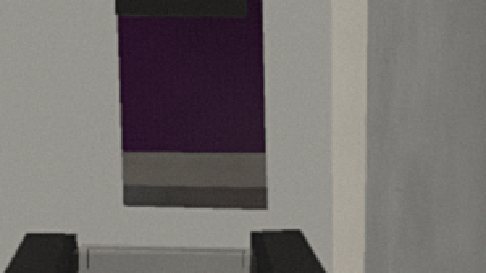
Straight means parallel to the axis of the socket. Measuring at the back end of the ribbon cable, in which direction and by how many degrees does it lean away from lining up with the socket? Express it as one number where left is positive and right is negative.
+2°

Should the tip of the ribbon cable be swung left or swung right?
It should be swung left.

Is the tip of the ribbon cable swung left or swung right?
It's swung right.

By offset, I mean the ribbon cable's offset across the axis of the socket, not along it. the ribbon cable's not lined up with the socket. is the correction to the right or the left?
to the left

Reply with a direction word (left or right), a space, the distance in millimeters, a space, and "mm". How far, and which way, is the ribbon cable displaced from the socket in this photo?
right 5.2 mm

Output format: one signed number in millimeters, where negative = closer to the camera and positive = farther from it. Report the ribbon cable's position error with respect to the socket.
2.1

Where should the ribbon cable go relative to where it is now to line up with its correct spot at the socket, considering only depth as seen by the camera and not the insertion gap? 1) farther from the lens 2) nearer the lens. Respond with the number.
2

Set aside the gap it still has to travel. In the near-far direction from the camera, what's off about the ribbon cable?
It's too far from the camera.
